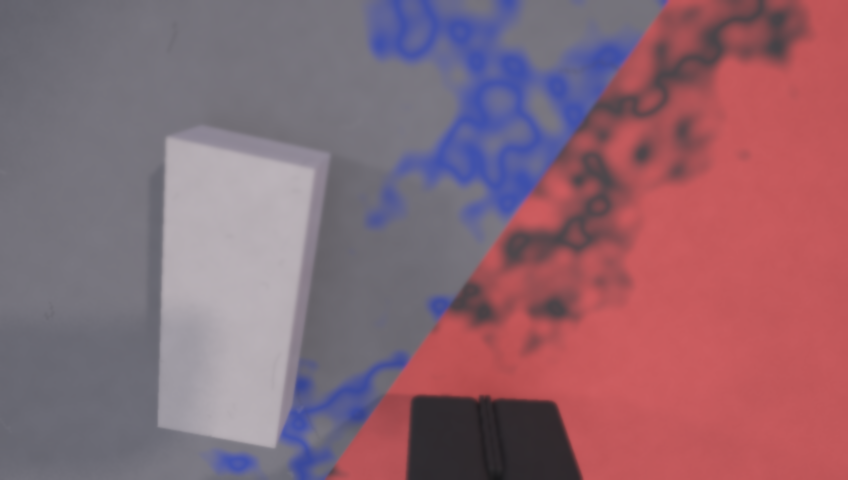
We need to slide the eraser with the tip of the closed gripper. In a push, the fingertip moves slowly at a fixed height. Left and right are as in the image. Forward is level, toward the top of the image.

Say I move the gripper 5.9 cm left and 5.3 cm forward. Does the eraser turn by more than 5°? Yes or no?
Yes
